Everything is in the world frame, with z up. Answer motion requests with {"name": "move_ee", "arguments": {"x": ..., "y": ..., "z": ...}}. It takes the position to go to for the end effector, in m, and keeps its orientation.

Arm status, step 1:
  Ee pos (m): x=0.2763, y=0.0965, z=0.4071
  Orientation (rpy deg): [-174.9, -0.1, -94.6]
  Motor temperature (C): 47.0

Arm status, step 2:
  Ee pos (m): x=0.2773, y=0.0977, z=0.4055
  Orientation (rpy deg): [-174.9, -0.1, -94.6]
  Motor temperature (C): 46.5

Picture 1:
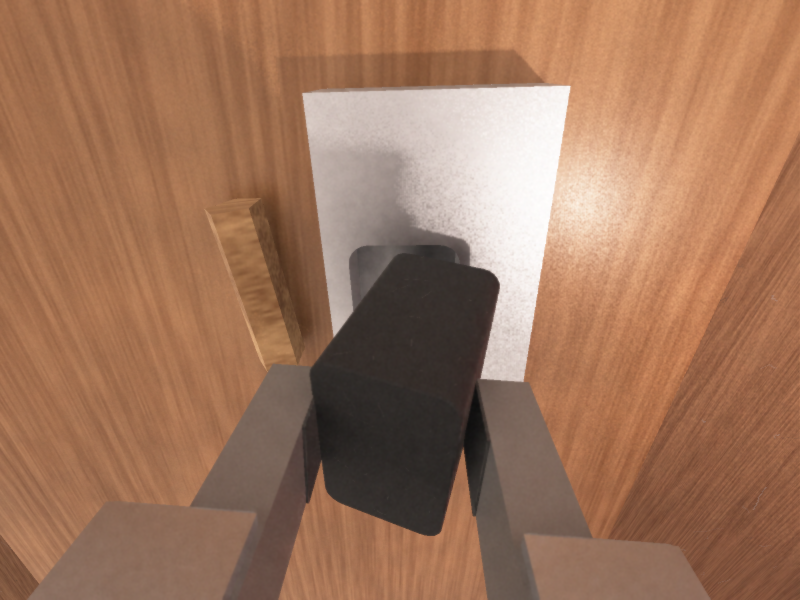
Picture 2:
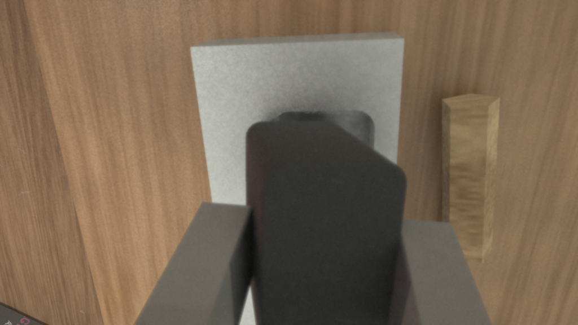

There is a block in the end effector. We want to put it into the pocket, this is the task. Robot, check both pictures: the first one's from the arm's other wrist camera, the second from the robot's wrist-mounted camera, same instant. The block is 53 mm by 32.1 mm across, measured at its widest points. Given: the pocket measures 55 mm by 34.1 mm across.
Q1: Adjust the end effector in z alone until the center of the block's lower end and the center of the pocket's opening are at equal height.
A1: {"name": "move_ee", "arguments": {"x": 0.2773, "y": 0.0977, "z": 0.3985}}
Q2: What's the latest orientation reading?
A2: [-174.9, -0.1, -94.6]
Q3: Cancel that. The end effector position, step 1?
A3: x=0.2763, y=0.0965, z=0.4071
